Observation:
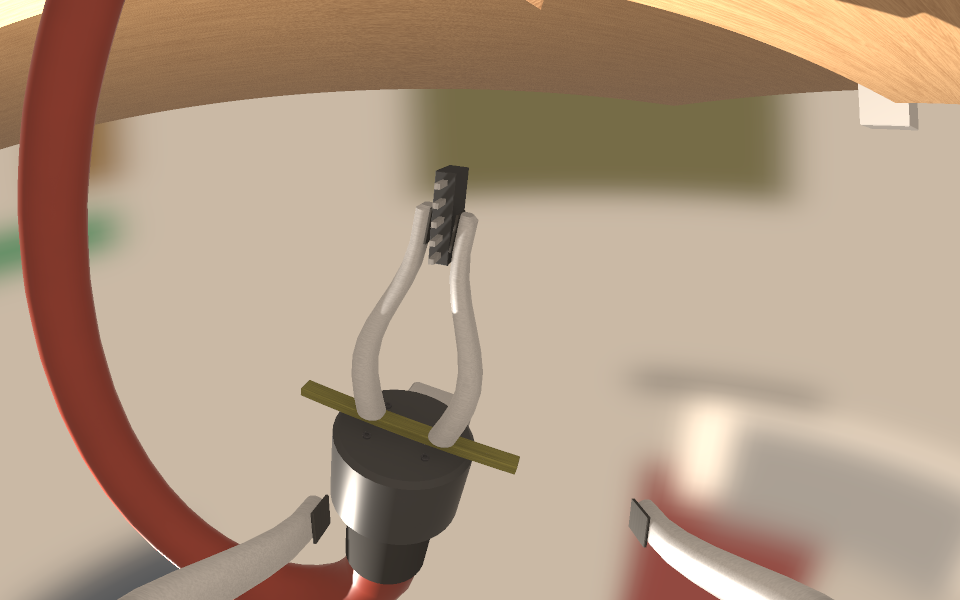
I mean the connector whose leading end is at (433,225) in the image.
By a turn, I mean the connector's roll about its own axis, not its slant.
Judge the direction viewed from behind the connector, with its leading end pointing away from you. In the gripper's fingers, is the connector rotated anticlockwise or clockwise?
Clockwise
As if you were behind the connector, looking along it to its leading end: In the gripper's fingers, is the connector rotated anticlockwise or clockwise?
Clockwise
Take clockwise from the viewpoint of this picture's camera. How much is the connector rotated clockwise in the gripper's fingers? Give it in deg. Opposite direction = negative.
-7
